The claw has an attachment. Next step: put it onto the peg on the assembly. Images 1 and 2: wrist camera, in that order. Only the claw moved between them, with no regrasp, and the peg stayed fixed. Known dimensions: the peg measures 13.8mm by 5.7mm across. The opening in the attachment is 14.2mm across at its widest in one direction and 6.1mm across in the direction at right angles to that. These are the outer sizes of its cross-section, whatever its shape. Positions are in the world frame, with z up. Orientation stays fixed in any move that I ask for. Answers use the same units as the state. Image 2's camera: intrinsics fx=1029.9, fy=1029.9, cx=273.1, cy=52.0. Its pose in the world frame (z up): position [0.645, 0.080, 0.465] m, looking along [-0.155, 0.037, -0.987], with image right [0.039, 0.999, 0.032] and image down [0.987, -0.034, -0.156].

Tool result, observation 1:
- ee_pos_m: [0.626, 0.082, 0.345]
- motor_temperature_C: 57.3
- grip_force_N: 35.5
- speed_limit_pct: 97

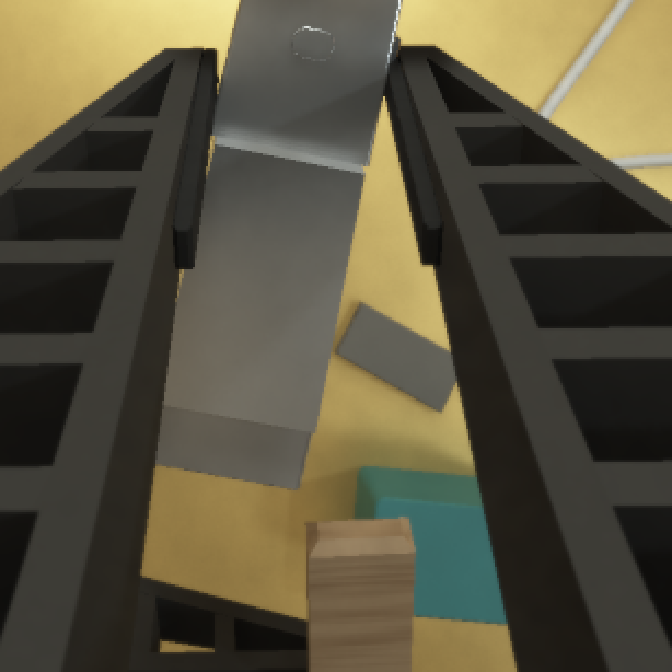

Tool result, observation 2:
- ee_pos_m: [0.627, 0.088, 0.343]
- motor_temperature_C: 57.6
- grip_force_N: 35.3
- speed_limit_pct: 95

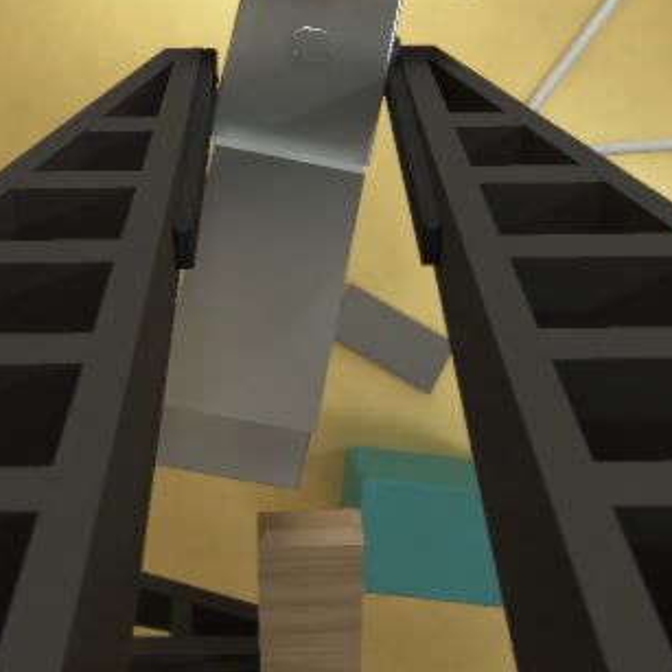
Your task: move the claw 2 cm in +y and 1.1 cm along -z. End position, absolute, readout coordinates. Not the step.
[0.627, 0.108, 0.332]
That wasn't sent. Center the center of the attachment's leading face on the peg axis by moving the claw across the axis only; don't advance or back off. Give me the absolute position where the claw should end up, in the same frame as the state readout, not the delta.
[0.626, 0.099, 0.341]
